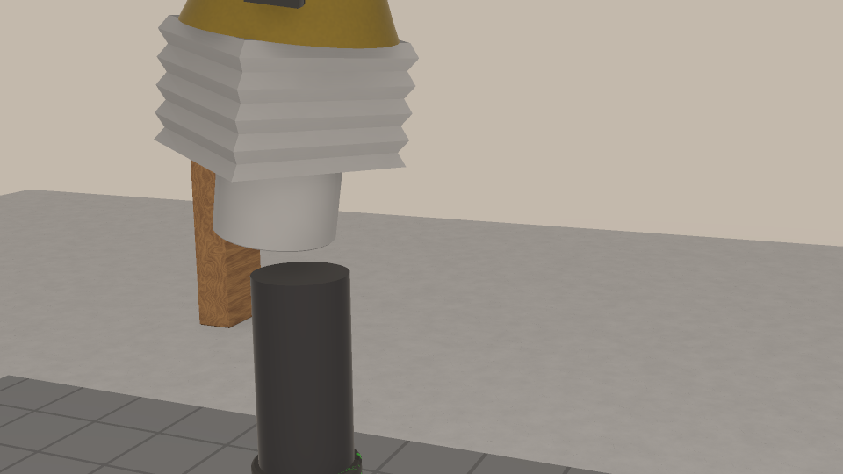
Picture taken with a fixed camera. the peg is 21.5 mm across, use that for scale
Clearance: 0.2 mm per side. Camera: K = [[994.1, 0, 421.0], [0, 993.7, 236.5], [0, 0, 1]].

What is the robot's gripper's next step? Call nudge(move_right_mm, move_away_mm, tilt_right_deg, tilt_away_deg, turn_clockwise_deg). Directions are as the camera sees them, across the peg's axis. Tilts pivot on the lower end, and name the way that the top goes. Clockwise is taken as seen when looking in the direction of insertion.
nudge(5.2, -8.4, -6, 7, 0)
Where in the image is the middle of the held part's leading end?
[274, 231]
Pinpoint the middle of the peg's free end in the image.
[300, 273]
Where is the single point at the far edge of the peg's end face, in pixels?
[299, 261]
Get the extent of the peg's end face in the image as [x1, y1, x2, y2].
[250, 261, 349, 285]
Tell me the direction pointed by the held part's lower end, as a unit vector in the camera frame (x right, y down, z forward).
[-0.12, 0.94, 0.31]
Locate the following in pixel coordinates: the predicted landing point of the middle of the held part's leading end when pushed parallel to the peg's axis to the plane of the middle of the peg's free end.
[276, 265]
